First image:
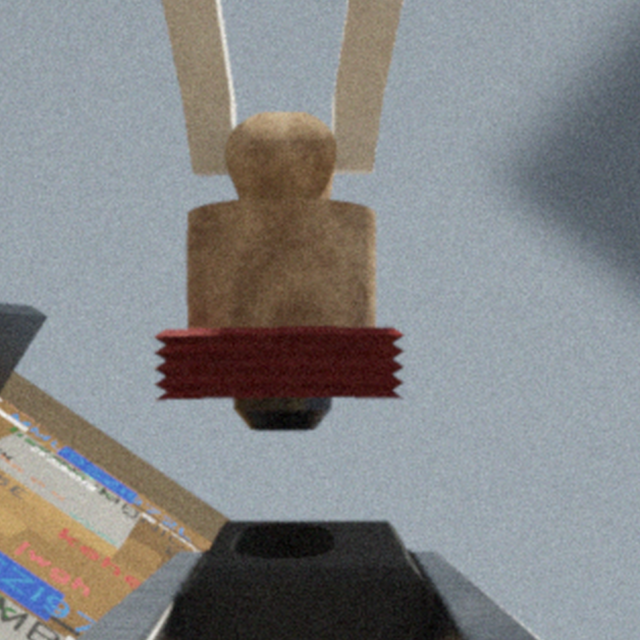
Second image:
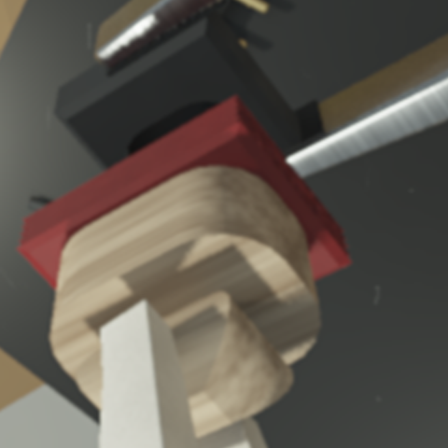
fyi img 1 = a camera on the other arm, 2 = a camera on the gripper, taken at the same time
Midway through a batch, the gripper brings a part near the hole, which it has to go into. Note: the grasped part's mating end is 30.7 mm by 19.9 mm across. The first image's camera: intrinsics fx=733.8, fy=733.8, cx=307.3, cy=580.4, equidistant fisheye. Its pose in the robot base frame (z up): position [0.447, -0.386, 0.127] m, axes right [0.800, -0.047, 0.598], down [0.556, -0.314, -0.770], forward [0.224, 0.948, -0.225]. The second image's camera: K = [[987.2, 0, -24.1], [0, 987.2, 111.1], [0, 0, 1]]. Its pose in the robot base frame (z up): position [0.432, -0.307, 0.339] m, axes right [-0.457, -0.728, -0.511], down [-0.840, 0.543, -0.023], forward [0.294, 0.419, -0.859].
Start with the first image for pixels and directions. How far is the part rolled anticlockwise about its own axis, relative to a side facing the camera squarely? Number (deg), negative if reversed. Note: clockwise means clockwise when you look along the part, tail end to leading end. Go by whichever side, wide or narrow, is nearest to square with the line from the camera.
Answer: -2

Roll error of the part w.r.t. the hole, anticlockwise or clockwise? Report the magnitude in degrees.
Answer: 0 deg

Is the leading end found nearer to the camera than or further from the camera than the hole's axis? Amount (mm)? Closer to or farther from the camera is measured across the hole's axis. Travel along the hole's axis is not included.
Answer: further, 2.5 mm

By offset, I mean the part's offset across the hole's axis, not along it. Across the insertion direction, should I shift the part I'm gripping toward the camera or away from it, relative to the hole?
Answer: I should shift it toward the camera.
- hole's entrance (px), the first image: (283, 539)
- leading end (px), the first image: (283, 427)
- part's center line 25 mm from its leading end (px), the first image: (283, 308)
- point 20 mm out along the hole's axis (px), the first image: (282, 445)
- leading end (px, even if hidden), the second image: (178, 206)
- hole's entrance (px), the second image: (185, 148)
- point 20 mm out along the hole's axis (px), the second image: (187, 193)
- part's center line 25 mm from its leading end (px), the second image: (179, 275)
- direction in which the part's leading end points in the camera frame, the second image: [0.16, -0.50, 0.85]
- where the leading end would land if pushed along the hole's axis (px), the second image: (177, 153)
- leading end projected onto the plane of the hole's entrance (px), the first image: (284, 536)

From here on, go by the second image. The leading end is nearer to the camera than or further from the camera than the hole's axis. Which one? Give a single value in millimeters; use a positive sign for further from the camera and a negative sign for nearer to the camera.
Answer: +1.3

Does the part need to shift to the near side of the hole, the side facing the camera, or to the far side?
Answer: near
